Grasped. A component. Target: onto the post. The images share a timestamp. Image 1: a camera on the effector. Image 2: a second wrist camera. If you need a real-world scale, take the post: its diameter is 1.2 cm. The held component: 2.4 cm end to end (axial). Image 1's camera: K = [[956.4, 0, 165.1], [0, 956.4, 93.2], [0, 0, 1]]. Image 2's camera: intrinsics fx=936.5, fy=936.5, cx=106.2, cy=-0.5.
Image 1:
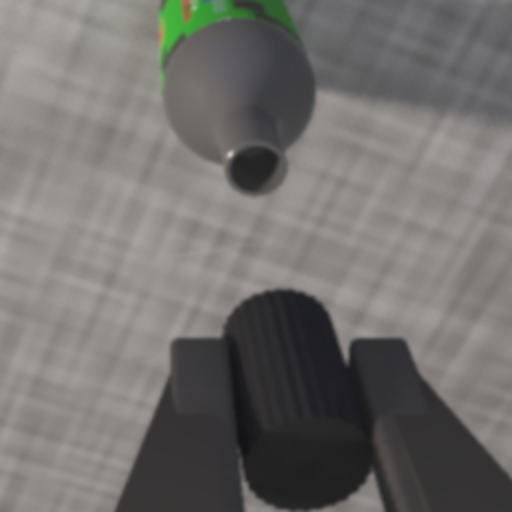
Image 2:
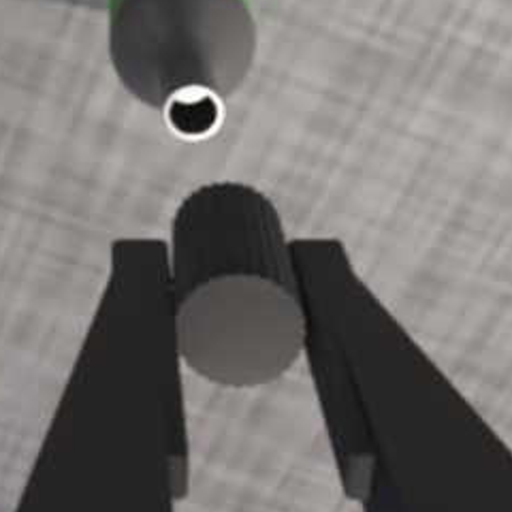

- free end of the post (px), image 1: (256, 169)
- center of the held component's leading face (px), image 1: (277, 333)
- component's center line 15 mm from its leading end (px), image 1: (295, 409)
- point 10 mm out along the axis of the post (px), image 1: (262, 195)
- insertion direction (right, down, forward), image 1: [-0.02, -0.39, 0.92]
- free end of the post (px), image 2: (193, 113)
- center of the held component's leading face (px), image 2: (226, 231)
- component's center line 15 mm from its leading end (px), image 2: (233, 289)
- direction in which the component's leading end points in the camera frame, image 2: [0.06, -0.27, 0.96]
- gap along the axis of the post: 45.3 mm
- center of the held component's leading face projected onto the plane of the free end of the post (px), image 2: (202, 98)
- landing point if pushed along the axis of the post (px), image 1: (247, 184)
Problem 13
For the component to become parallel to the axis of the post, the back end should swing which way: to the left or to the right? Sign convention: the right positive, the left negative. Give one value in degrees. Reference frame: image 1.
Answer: -1
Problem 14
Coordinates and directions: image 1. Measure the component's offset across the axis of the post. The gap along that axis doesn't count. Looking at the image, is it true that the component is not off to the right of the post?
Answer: Yes
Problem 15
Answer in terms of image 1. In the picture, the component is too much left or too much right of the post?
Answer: Too much left
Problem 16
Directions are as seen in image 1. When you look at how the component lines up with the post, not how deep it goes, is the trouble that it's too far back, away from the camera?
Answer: Yes
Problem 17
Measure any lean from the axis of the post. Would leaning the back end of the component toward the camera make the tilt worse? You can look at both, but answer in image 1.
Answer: No
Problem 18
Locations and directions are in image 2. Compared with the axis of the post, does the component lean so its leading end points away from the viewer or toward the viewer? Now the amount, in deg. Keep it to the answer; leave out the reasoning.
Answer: away, 4°
